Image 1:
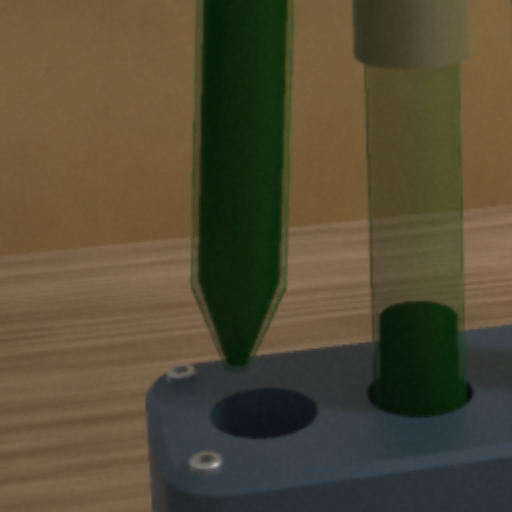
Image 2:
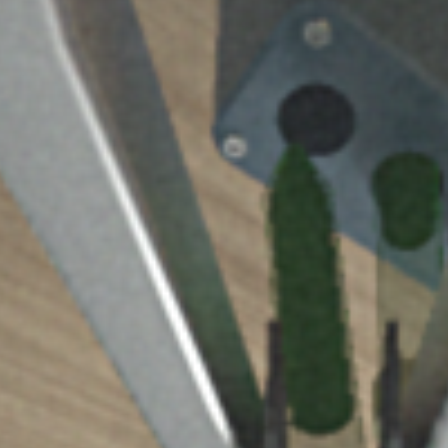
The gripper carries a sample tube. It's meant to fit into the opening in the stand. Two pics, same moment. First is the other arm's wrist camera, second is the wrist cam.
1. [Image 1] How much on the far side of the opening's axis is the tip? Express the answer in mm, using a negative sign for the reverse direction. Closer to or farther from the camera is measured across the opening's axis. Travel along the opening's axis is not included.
-3

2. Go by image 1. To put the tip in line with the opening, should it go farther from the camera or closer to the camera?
farther

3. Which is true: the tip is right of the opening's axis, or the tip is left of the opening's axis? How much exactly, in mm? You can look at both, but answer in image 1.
3 mm left

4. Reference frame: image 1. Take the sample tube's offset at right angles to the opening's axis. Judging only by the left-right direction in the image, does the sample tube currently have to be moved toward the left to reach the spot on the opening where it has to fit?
No

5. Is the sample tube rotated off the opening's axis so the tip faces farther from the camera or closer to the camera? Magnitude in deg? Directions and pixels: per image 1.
4 degrees closer

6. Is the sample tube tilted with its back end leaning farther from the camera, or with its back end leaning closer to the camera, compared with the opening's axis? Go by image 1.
farther

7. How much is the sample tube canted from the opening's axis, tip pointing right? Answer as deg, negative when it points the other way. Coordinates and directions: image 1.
-4

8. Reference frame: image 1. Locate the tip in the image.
[236, 368]

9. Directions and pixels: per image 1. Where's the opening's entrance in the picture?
[263, 412]

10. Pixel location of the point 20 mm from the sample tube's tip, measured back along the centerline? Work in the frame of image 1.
[240, 223]

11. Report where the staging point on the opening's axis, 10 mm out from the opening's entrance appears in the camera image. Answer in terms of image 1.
[260, 344]

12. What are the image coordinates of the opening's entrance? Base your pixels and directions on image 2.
[316, 121]

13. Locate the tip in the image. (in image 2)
[292, 151]

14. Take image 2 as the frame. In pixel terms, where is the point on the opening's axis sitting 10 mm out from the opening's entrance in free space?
[316, 162]

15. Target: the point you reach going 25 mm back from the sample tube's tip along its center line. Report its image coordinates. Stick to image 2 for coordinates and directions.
[304, 258]

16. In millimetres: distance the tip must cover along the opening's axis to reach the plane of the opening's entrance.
8 mm

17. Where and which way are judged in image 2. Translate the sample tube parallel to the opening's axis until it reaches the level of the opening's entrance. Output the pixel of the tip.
[293, 118]

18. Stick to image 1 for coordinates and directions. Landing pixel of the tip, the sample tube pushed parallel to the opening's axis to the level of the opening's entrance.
[239, 423]
